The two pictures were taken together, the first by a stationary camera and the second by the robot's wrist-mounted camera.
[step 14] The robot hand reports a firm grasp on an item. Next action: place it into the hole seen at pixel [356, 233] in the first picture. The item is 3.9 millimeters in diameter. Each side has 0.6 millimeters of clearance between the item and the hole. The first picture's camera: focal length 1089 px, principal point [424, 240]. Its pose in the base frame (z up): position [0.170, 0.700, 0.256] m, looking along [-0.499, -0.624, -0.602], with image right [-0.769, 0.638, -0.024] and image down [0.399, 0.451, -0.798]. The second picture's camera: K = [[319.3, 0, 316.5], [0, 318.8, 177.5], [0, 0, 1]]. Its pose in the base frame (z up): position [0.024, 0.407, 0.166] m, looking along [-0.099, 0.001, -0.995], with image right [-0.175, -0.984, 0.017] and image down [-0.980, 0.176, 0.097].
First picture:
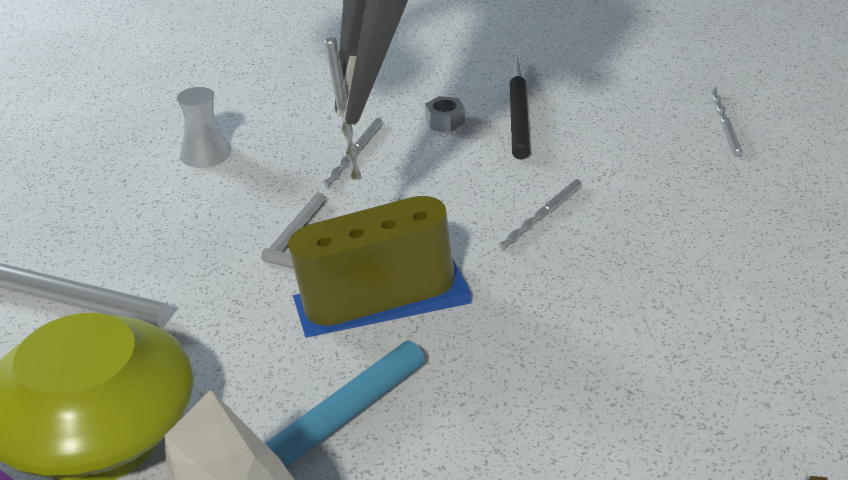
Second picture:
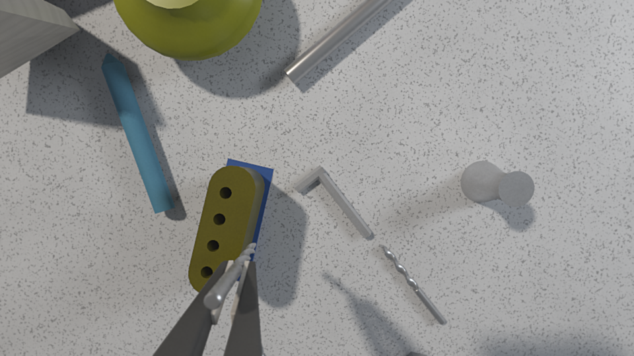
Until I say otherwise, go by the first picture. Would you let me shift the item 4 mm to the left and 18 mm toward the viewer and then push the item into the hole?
Yes. It's already straight, so go ahead.
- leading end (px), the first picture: [356, 178]
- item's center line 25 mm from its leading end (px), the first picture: [344, 118]
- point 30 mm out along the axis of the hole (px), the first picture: [342, 161]
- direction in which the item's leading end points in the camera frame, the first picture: [0.11, 0.78, 0.62]
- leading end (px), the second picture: [252, 246]
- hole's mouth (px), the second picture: [219, 219]
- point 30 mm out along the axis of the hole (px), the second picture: [194, 231]
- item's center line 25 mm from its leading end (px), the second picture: [239, 264]
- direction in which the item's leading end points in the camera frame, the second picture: [-0.04, -0.01, 1.00]
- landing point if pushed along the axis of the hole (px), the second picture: [256, 241]
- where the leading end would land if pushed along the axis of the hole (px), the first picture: [360, 201]
